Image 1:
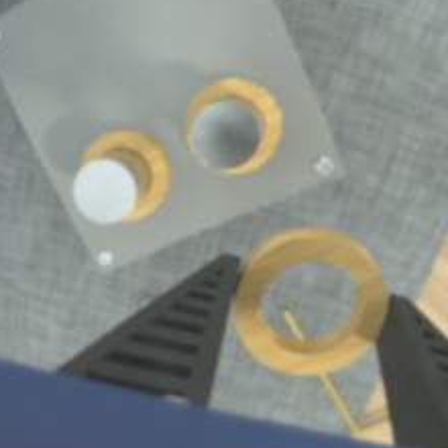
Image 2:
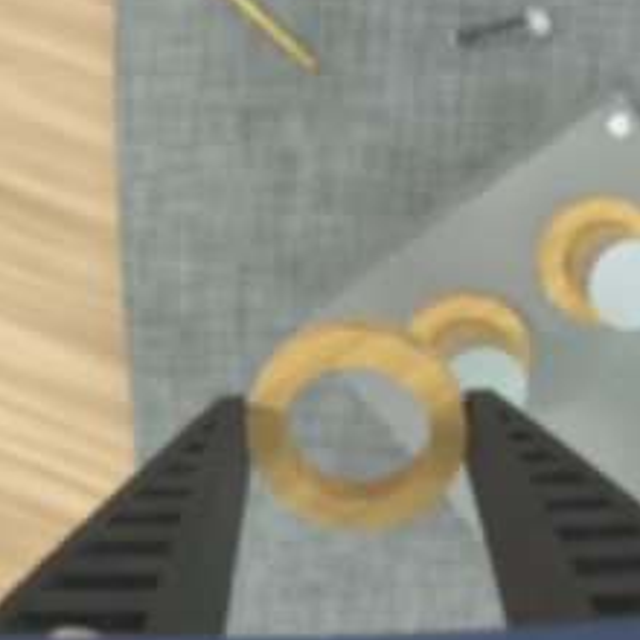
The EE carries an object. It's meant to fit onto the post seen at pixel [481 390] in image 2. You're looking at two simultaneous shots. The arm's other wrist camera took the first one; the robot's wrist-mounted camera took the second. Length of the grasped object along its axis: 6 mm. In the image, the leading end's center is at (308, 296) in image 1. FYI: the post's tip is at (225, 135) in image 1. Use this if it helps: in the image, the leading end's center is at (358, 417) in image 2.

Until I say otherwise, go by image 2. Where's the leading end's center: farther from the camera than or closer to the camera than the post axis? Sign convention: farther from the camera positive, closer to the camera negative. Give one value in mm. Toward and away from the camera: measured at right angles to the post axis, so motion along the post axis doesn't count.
-24
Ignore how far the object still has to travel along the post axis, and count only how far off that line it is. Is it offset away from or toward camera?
Toward
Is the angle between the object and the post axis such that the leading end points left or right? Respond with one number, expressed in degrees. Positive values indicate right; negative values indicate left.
6
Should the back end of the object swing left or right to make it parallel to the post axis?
right
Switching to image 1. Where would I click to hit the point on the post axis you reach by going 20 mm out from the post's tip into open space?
(215, 148)
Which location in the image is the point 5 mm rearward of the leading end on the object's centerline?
(311, 308)
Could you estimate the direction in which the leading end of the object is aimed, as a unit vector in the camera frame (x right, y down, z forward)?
[-0.09, -0.51, 0.86]
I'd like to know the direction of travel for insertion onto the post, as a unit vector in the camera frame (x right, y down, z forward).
[0.01, -0.49, 0.87]
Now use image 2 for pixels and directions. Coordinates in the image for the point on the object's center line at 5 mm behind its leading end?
(355, 433)
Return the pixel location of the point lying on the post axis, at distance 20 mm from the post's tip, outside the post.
(499, 432)
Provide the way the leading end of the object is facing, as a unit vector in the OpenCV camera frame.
[0.12, -0.50, 0.86]
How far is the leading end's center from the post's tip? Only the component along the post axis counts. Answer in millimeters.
52 mm
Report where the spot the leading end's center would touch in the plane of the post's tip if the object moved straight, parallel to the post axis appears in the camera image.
(350, 308)
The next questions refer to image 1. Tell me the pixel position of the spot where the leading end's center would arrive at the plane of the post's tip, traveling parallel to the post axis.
(303, 220)
